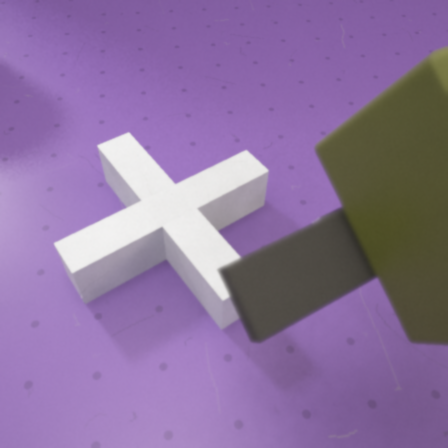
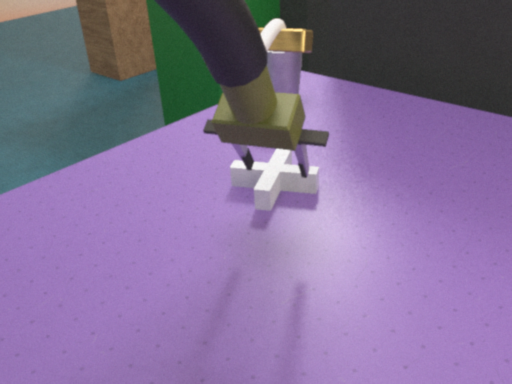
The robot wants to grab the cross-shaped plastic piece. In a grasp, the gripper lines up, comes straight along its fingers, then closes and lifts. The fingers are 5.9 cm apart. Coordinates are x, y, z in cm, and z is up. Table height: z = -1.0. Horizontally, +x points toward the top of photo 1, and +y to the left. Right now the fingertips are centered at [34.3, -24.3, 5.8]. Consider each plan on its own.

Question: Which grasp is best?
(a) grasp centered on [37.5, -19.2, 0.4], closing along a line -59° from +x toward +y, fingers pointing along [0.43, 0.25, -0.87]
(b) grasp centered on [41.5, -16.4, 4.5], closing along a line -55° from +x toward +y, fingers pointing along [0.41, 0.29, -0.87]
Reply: (a)

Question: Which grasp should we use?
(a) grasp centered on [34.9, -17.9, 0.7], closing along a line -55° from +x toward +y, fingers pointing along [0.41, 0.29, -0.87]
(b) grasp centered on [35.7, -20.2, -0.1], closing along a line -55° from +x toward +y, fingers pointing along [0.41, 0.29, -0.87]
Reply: (b)

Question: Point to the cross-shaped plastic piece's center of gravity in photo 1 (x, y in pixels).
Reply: [170, 222]

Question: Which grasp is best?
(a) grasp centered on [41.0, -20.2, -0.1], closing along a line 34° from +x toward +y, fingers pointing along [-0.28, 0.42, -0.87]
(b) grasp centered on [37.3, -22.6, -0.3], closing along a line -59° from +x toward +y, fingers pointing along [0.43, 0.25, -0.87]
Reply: (a)

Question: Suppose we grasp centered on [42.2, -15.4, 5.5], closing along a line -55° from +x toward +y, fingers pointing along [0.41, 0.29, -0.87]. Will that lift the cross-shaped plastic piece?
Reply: No

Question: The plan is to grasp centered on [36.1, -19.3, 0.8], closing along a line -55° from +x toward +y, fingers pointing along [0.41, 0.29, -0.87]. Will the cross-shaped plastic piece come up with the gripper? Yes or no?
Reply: Yes
